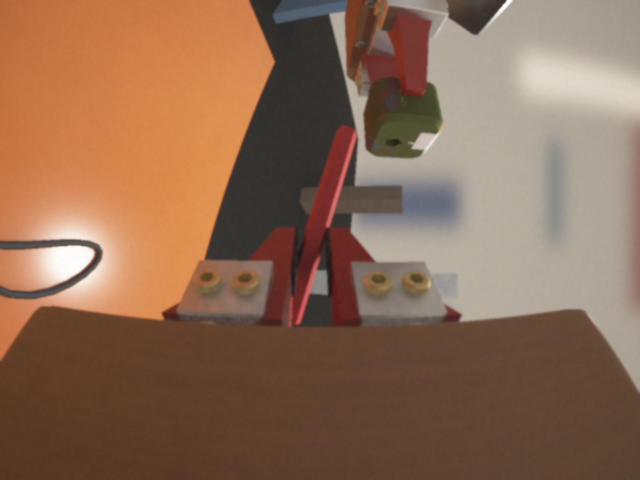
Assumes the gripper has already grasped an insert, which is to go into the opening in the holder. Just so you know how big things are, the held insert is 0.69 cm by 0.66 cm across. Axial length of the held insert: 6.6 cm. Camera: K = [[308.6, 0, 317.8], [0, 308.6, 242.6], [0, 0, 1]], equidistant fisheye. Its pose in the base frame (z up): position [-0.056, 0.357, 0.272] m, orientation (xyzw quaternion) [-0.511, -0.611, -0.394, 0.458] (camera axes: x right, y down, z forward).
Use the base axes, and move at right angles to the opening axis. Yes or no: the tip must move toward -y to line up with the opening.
No
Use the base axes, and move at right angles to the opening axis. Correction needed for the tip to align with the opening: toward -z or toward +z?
+z
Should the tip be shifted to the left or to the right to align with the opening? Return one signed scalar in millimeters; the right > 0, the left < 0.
17
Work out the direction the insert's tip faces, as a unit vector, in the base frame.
[-0.97, 0.06, 0.23]
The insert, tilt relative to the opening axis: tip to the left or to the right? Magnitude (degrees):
Right, 16.5°
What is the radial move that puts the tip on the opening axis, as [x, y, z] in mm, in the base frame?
[-0.8, 26.5, 15.0]
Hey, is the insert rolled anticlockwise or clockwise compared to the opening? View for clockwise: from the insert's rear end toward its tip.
Clockwise
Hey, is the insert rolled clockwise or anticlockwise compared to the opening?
Clockwise
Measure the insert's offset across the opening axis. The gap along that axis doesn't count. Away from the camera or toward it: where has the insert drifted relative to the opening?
Toward it
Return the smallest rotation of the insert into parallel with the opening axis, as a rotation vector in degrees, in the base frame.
[0, -16, 3]
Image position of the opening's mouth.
[393, 142]
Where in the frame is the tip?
[347, 130]
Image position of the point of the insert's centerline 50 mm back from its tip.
[303, 272]
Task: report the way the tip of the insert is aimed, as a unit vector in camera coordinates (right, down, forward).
[0.29, -0.95, 0.15]
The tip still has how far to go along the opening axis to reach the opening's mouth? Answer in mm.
8 mm
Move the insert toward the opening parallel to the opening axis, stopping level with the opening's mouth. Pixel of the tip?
[347, 111]
